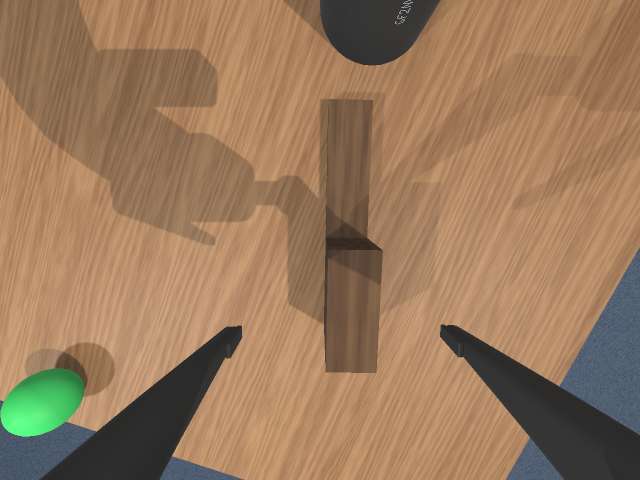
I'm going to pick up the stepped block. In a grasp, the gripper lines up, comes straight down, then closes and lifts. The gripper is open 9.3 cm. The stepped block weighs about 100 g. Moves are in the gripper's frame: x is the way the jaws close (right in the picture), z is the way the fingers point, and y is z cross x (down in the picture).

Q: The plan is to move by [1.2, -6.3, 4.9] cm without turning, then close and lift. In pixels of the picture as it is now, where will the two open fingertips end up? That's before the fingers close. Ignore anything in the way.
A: [279, 196] and [430, 195]

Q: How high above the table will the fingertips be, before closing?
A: 4.0 cm

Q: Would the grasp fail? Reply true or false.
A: true

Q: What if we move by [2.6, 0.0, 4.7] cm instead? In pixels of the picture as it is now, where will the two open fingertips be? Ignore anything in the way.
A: [303, 295] and [447, 295]

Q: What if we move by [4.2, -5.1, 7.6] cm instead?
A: [327, 214] and [455, 213]

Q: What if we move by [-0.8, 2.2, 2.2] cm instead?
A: [240, 348] and [404, 347]

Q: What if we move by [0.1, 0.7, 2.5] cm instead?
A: [256, 321] and [420, 321]

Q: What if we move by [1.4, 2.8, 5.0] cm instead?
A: [286, 334] and [424, 333]

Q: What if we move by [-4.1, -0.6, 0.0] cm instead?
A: [153, 318] and [352, 317]

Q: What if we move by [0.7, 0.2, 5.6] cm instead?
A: [276, 294] and [413, 293]

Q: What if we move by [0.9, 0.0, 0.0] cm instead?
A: [261, 331] and [459, 330]
